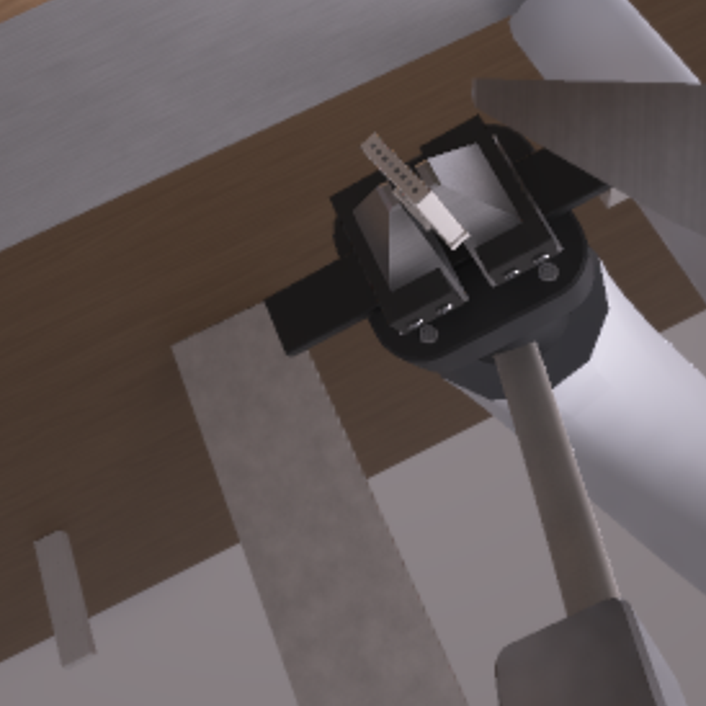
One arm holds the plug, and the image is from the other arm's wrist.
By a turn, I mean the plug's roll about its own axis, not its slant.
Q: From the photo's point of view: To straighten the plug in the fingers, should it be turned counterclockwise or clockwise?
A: clockwise
